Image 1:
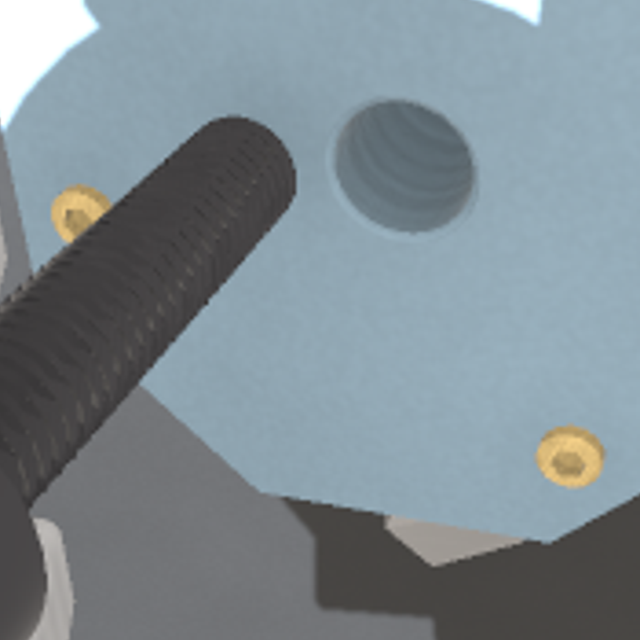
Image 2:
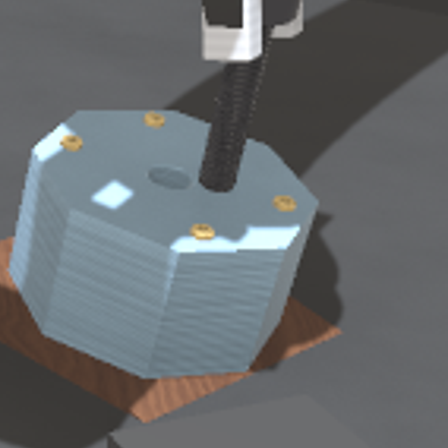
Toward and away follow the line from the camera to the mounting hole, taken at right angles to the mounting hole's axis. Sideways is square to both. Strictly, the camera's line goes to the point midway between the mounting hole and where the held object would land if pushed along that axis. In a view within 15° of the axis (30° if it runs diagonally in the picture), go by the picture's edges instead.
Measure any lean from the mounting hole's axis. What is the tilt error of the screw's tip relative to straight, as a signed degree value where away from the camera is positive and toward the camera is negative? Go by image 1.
+6.2°
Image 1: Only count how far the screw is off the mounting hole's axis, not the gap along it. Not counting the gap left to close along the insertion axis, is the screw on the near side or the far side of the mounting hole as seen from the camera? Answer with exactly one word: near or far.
far
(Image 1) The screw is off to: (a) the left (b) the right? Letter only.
a
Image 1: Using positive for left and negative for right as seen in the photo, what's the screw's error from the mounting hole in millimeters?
+9 mm
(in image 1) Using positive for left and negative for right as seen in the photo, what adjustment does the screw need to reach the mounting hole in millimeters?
-9 mm
